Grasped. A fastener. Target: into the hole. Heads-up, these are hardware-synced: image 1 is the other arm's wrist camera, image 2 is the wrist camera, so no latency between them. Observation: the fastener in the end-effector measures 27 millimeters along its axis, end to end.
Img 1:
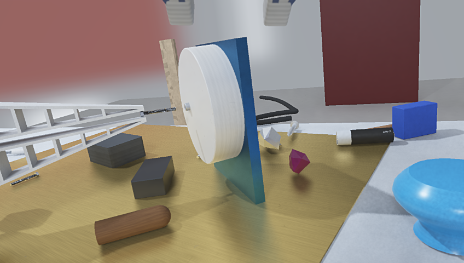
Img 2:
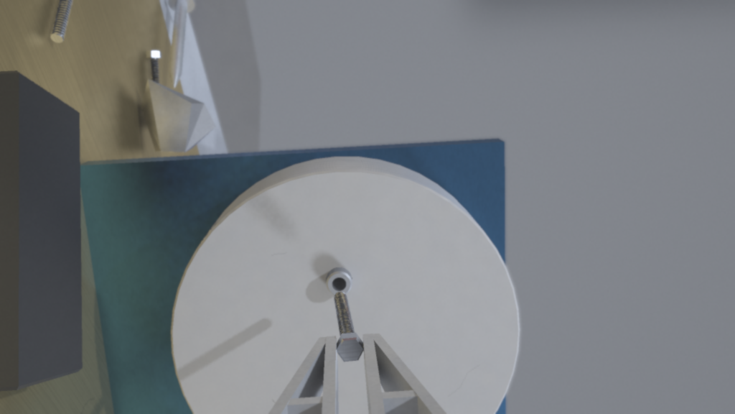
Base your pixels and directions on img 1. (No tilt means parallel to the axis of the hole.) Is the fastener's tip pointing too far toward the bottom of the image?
Yes
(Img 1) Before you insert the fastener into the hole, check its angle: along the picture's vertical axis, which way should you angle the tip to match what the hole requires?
Up
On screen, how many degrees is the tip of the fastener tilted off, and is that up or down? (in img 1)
3.3°, down
